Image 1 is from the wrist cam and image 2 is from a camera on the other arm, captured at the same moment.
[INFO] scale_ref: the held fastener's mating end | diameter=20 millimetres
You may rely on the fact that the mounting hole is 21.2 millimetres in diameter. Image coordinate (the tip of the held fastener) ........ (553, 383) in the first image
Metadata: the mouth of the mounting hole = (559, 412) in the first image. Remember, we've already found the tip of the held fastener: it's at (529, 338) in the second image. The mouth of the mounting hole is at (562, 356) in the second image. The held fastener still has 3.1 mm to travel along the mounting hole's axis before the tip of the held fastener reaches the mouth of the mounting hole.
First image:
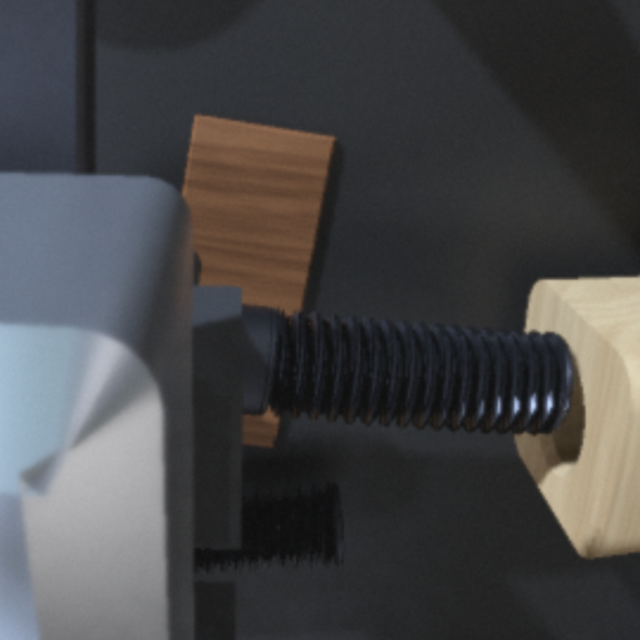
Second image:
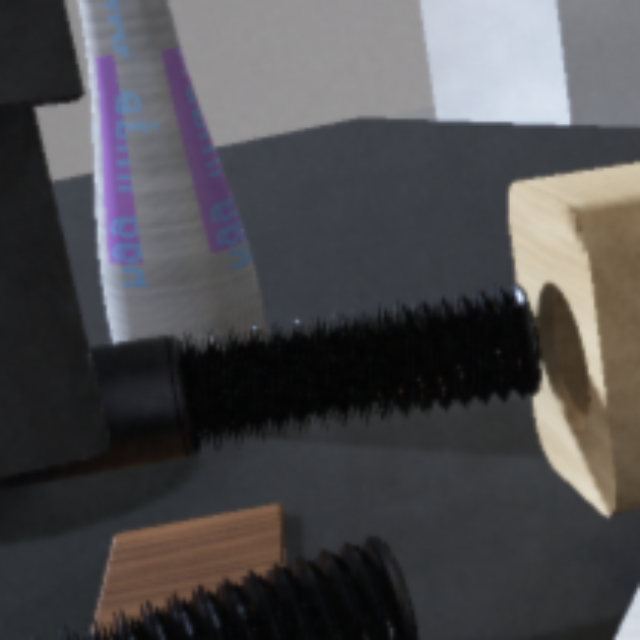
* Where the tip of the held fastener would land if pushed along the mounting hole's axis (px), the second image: (547, 335)
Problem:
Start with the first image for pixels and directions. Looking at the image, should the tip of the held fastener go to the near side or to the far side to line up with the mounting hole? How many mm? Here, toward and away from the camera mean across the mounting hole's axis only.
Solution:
Far side, 5.1 mm
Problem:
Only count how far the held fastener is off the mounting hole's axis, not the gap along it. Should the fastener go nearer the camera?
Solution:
No
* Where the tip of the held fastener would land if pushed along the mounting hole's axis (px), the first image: (568, 382)
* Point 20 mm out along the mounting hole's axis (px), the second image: (443, 381)
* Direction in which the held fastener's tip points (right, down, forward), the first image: [0.99, 0.13, 0.04]
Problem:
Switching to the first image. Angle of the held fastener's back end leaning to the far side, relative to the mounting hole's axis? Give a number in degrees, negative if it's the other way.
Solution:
-4
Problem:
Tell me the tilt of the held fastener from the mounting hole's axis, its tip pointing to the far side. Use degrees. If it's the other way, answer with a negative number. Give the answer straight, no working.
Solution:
4
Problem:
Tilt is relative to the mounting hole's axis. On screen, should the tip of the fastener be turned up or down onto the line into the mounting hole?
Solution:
up
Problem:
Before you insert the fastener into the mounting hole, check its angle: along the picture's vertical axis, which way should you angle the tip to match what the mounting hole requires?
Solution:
Up
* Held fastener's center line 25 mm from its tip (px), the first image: (427, 376)
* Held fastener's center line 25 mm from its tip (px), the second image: (376, 363)
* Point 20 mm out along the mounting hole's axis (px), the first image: (461, 418)
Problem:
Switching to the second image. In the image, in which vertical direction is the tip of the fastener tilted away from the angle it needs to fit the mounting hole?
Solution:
Down
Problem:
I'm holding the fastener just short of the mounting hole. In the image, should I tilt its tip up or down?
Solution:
Up
